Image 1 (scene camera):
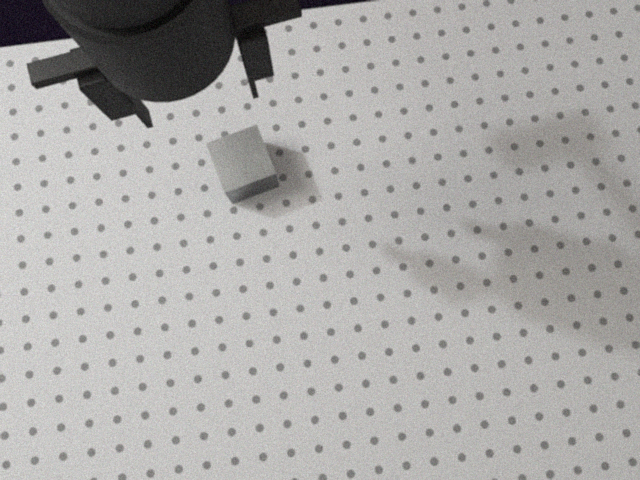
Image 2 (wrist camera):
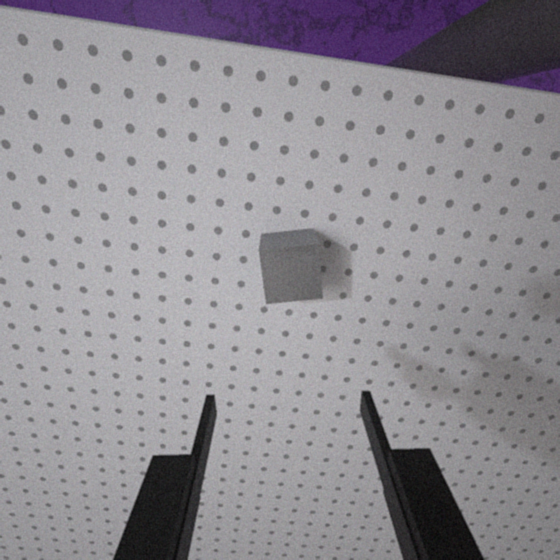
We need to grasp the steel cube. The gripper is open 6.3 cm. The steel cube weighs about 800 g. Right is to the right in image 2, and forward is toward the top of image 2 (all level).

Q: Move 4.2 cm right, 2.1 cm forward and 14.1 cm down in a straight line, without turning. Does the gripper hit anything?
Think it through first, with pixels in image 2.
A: Path of the gripper's tip: (288, 402) to (335, 252)
Height above the table: 18.1 cm to 4.0 cm
After 14.3 cm, a finger hits the steel cube at (289, 250).
Answer: Yes.
